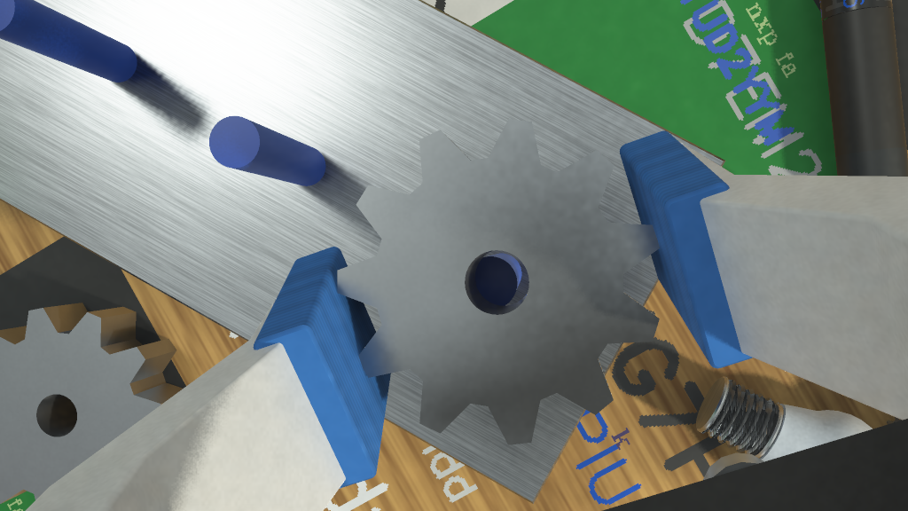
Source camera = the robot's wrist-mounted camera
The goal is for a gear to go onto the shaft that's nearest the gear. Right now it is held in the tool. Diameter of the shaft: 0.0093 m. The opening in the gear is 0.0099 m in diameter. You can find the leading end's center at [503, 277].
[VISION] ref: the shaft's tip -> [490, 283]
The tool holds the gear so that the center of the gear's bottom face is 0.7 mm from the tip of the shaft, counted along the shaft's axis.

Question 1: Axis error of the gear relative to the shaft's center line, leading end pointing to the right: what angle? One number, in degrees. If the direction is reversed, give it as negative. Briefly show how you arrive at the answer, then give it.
Leading end at [503, 277]
10 mm back along its center line: [499, 280]
If it were straight, that would be at [501, 279]
The difference has a component of 1.4 px to the left
At about 6.2 px/mm, that's 1.4 / 6.2 = 0.2 mm
Its back end leans asin(0.2 / 10) = 1° that way, so its leading end points to the right
Final answer: 1
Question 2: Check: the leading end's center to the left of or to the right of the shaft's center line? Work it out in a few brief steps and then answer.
Leading end at [503, 277], shaft at [490, 283]
Gap along the axis ≈ 0.7 mm
Pushed straight on, it lands at [503, 277]
Its miss has a component of 13.2 px to the right
Scale that way ≈ 5.76 px/mm
Offset = 13.2 / 5.76 = 2.3 mm
Final answer: right
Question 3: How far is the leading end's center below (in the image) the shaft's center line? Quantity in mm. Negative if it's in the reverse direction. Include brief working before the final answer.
Leading end at [503, 277], shaft at [490, 283]
Gap along the axis ≈ 0.7 mm
Pushed straight on, it lands at [503, 277]
Its miss has a component of 6.1 px toward the top of the picture
Scale that way ≈ 5.76 px/mm
Offset = 6.1 / 5.76 = 1.1 mm
Final answer: -1.1
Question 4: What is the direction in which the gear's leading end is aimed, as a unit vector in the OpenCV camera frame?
[0.11, -0.02, 0.99]
